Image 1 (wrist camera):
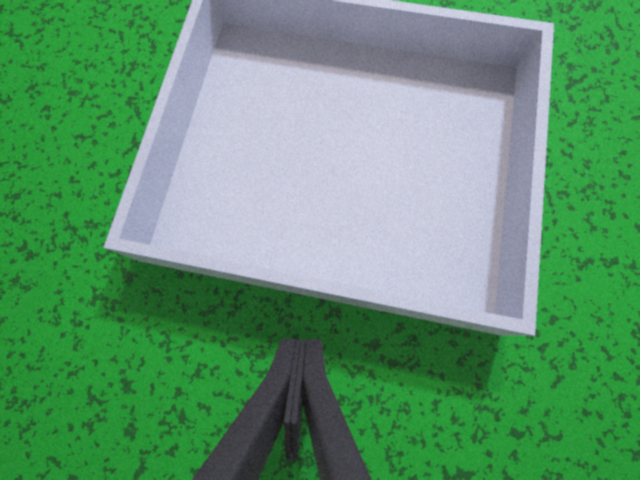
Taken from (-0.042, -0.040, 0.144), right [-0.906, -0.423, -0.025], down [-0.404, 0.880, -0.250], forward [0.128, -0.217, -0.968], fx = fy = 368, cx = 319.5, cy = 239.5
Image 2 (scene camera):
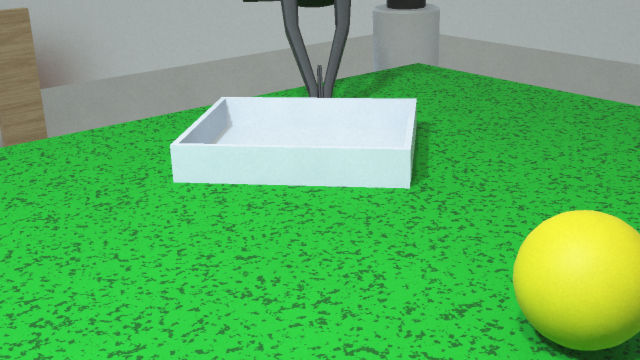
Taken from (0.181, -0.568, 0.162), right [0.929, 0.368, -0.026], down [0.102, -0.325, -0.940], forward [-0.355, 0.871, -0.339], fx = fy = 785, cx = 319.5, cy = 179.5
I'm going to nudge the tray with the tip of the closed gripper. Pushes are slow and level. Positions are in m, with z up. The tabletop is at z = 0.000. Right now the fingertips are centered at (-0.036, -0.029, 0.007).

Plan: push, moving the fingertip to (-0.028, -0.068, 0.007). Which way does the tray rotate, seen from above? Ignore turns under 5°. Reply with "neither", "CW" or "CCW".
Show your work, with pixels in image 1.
The push goes from (301, 354) to (325, 247).
In image 1, it goes mostly up.
The center of mass is at (342, 150).
The push's line passes through the center of mass.
Pushing up, through the center of mass, slides it with almost no turn.
Answer: neither

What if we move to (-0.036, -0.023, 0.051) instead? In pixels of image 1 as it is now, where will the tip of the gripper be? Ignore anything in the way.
(276, 389)
